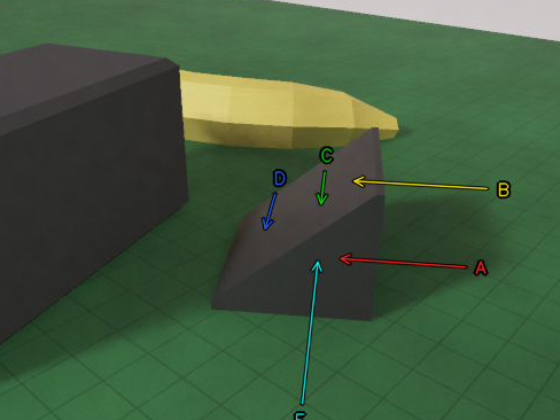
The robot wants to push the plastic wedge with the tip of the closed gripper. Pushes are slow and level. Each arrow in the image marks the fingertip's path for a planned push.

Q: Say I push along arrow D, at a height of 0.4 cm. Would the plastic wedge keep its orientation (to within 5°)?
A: No.
